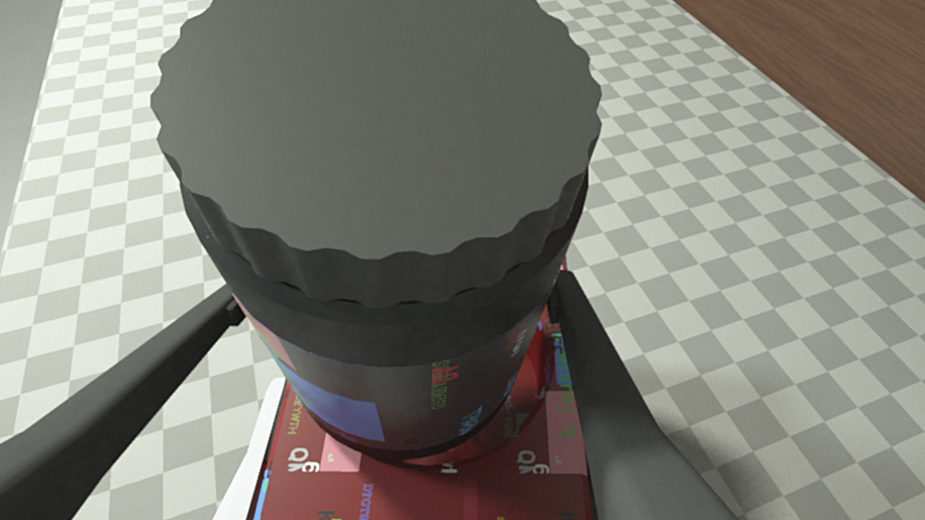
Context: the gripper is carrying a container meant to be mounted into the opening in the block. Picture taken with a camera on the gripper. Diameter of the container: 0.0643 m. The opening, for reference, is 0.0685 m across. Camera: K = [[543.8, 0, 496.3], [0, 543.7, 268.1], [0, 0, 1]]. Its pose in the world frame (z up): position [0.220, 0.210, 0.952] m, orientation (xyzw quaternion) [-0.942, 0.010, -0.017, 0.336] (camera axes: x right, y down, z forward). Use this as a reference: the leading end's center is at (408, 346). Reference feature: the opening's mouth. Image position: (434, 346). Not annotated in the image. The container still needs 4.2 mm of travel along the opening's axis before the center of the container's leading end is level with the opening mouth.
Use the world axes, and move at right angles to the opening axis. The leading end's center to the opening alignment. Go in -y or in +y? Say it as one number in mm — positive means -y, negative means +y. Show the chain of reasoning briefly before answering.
Move right ≈ 7.5 mm, along [0.98, 0.18, 0.00]
Move away from the camera ≈ 0.9 mm, along [-0.18, 0.98, 0.06]
y: 7.5 × 0.18 + 0.9 × 0.98 = 2.2 mm
Answer: -2.2

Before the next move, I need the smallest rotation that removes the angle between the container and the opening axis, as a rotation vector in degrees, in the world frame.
[-5, -4, 0]

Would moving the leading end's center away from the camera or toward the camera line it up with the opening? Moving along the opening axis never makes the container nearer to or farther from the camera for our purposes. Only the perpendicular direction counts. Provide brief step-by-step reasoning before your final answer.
Leading end at (408, 346), opening at (434, 346)
Gap along the axis ≈ 4.2 mm
Pushed straight in, it lands at (410, 353)
Its miss has a component of 2.7 px toward the camera
Scale that way ≈ 2.98 px/mm
Offset = 2.7 / 2.98 = 0.9 mm
Answer: away

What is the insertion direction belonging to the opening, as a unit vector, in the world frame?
[-0.01, 0.06, -1.00]

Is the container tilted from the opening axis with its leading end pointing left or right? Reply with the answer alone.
left

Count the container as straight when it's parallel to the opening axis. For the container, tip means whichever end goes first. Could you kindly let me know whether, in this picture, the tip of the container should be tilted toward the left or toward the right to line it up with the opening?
The tip should be tilted toward the right.

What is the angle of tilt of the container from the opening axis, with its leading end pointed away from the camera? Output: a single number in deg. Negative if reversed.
5

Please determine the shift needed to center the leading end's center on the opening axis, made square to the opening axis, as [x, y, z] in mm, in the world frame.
[7.2, 2.2, 0.0]
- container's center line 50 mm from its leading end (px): (402, 253)
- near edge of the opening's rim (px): (453, 460)
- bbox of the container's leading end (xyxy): [301, 259, 510, 452]
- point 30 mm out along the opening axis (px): (428, 291)
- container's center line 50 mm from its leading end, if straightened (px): (388, 237)
